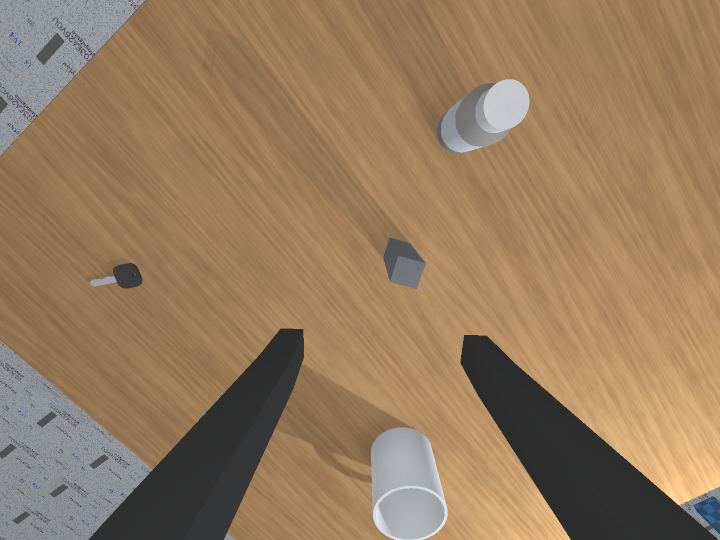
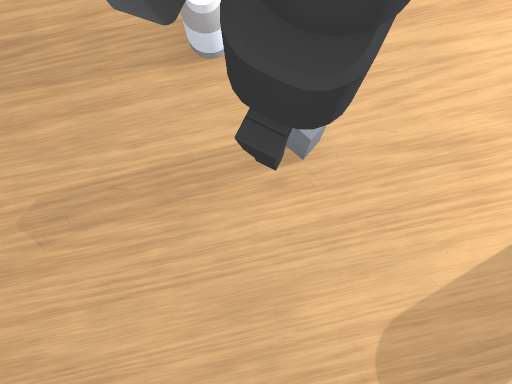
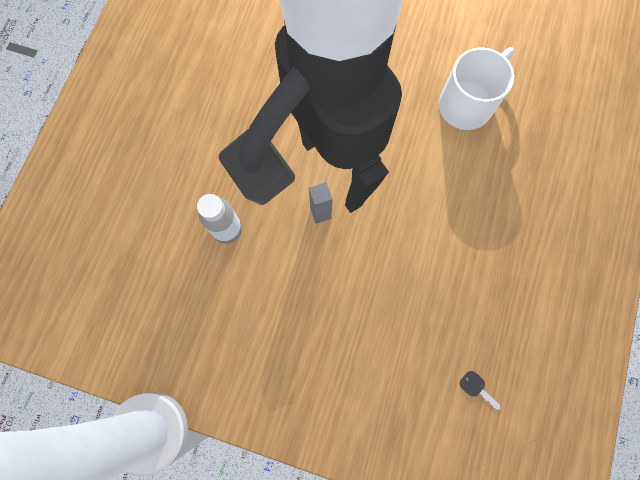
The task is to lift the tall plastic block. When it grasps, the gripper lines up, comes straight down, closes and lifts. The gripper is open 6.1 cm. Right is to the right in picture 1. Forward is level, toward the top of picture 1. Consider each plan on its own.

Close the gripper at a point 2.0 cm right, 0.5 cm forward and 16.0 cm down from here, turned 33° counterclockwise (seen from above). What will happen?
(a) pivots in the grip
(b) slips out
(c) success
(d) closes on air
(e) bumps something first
b

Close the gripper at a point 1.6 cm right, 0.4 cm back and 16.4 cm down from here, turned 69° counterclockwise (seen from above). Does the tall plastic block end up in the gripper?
Yes.

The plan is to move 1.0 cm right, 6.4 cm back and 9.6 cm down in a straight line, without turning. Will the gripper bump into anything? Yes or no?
No

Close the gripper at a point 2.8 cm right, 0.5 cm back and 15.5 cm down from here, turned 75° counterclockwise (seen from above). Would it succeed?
Yes.

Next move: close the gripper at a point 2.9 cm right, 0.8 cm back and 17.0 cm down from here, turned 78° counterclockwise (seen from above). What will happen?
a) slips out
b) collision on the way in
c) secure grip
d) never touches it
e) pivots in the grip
c

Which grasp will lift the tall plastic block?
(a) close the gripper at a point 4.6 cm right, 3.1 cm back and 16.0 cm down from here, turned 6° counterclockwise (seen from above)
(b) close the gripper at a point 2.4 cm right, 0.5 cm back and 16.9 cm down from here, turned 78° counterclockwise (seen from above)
(b)

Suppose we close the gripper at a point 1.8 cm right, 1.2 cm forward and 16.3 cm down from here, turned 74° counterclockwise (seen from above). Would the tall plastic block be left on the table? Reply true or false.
true

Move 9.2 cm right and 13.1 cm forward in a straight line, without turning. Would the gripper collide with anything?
No.

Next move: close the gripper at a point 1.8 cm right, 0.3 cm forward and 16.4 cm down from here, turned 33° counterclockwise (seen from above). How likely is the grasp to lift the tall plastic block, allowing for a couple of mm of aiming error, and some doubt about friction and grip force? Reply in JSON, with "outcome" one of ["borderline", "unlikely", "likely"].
{"outcome": "unlikely"}

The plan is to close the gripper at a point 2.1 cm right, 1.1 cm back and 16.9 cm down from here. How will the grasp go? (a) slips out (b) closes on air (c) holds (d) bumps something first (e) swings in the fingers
c
